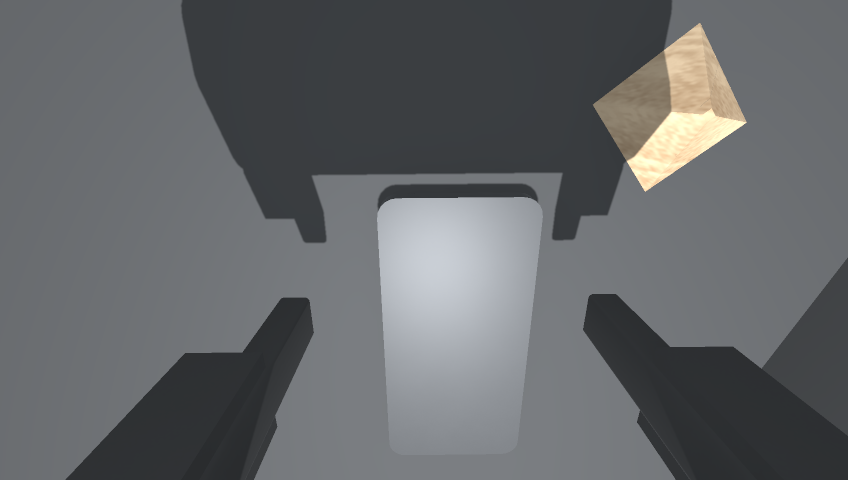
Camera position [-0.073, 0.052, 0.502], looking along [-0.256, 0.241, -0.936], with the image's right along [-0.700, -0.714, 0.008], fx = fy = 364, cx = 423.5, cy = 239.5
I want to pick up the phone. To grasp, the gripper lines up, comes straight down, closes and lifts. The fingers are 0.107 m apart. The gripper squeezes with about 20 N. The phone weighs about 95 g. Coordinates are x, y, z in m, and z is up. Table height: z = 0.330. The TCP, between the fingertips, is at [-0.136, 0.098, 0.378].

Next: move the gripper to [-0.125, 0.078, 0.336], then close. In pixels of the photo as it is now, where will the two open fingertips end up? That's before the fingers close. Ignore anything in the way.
[346, 227] and [569, 225]

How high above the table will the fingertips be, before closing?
0.006 m

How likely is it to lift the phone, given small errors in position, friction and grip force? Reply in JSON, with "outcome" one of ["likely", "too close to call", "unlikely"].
{"outcome": "too close to call"}

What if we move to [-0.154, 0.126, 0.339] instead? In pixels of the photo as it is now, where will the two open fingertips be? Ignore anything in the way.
[326, 327] and [530, 324]

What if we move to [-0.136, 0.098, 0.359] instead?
[324, 291] and [566, 288]
